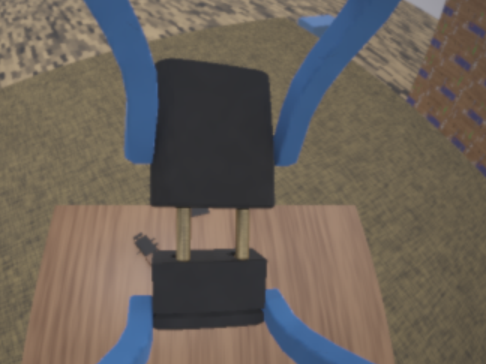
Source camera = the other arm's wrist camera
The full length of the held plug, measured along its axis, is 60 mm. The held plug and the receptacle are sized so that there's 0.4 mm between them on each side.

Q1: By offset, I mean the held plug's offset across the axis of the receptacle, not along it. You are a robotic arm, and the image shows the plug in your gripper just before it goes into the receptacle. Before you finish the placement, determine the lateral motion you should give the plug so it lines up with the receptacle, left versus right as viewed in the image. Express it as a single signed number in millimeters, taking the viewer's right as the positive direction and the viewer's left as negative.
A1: -2.1 mm
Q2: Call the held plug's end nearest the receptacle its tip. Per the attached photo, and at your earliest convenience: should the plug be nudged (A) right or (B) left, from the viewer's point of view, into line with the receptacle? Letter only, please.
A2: B
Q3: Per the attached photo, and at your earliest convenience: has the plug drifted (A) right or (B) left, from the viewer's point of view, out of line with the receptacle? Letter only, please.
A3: A
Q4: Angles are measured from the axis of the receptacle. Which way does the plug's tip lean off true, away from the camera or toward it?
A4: Toward
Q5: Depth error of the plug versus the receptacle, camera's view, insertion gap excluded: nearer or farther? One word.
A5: nearer
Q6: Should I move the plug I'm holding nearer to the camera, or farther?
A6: I should move it farther.
